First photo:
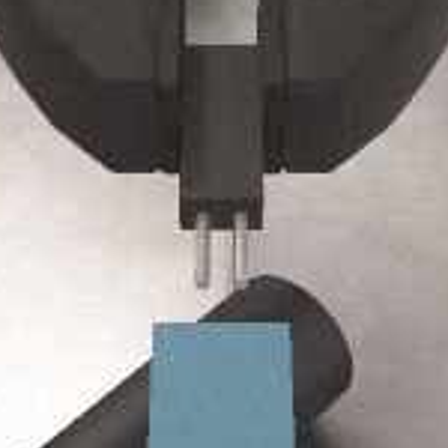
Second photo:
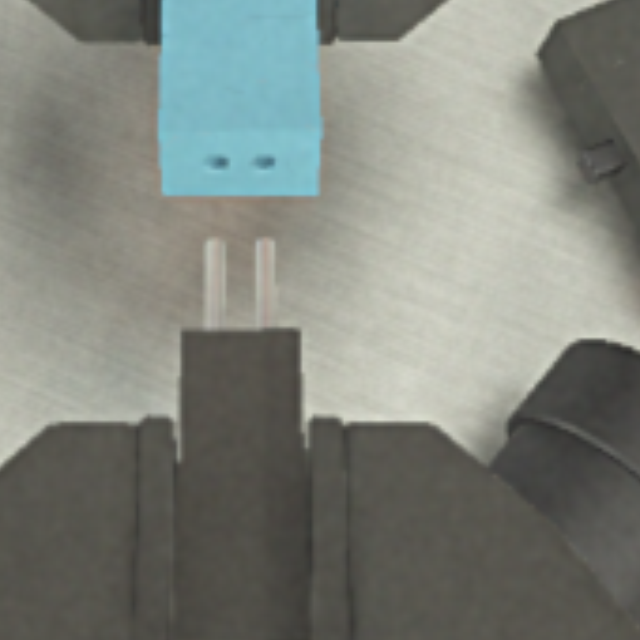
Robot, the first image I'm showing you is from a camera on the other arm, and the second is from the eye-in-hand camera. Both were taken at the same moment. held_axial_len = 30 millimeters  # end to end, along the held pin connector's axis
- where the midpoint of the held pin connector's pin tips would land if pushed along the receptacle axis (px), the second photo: x=239, y=164
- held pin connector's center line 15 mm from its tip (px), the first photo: x=221, y=162
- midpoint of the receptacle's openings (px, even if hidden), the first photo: x=221, y=348
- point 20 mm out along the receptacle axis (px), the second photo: x=241, y=409
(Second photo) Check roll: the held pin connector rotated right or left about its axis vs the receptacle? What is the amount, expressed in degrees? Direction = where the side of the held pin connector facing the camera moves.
0°
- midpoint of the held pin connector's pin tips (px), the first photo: x=221, y=285
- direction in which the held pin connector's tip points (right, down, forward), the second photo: [0.01, -0.81, 0.59]
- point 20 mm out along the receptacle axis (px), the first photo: x=221, y=177
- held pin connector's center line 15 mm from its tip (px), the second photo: x=241, y=436
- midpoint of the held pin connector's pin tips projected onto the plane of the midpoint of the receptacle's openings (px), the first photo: x=221, y=348
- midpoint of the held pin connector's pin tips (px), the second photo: x=240, y=243
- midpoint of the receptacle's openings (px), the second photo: x=239, y=164
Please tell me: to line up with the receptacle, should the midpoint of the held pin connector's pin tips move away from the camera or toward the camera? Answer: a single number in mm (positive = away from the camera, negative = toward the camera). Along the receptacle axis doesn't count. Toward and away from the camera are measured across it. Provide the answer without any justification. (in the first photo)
0.0
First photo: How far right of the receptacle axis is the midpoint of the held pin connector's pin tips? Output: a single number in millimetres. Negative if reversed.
0.0
